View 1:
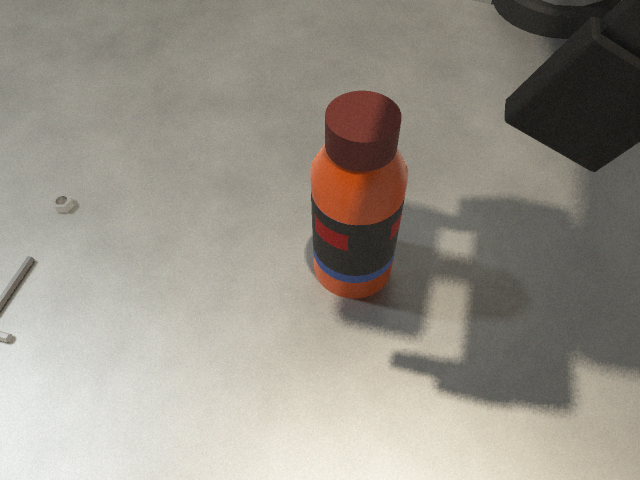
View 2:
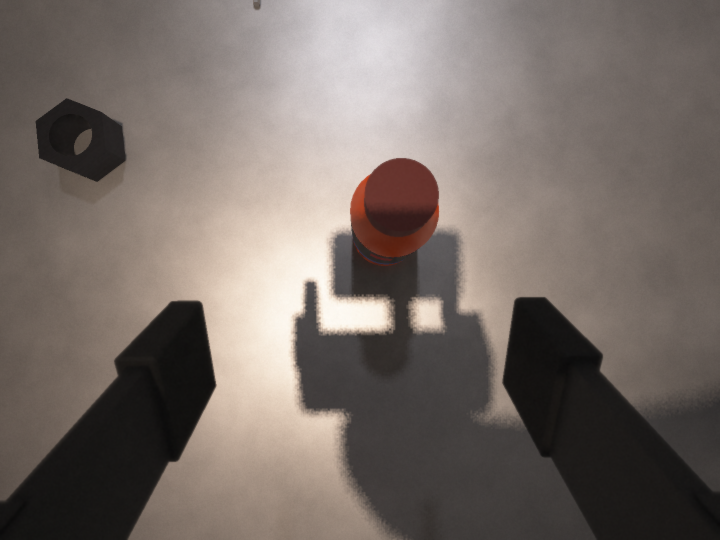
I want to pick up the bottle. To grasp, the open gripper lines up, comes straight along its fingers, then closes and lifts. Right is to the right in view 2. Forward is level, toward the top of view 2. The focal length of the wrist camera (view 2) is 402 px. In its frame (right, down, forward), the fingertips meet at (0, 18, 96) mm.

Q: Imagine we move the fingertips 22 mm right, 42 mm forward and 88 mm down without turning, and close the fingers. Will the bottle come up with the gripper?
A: Yes.

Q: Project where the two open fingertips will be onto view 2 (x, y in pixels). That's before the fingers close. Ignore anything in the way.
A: (330, 229) and (483, 228)

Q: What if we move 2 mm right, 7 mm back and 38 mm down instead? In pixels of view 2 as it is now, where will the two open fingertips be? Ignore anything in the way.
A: (257, 351) and (471, 349)

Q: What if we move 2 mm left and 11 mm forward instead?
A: (205, 297) and (499, 294)
